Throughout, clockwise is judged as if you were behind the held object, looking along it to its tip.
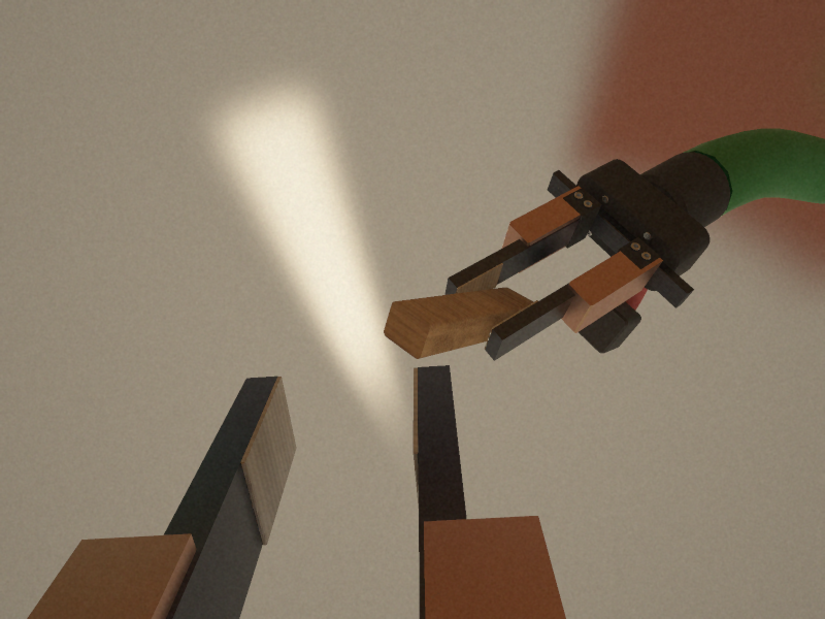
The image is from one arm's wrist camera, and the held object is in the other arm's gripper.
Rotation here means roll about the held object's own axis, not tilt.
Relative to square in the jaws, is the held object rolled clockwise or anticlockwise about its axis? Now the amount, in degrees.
Clockwise, 18°
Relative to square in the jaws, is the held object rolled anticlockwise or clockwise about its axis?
Clockwise
